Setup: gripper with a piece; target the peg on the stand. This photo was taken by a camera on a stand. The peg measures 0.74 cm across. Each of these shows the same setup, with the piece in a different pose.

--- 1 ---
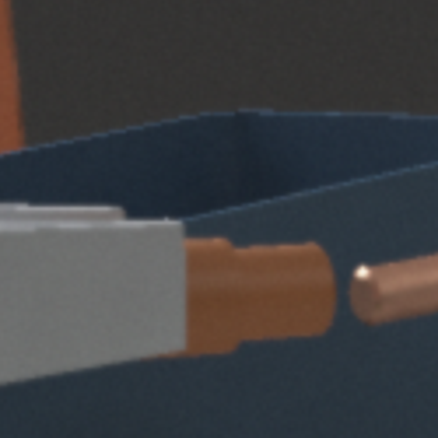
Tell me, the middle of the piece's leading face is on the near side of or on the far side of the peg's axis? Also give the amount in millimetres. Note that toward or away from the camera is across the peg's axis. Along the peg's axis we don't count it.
Near side, 2.4 mm
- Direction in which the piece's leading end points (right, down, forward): [0.91, -0.11, 0.39]

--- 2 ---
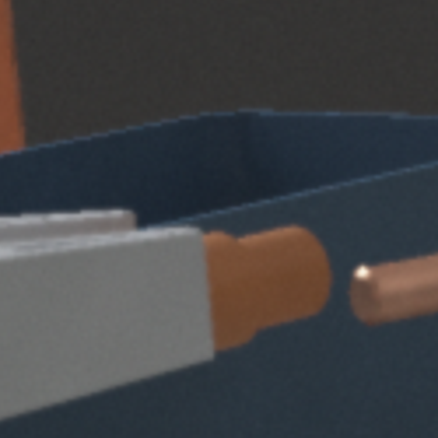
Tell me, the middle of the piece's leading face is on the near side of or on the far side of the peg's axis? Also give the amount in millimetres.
Near side, 0.7 mm
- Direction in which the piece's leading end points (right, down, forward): [0.74, -0.26, 0.62]
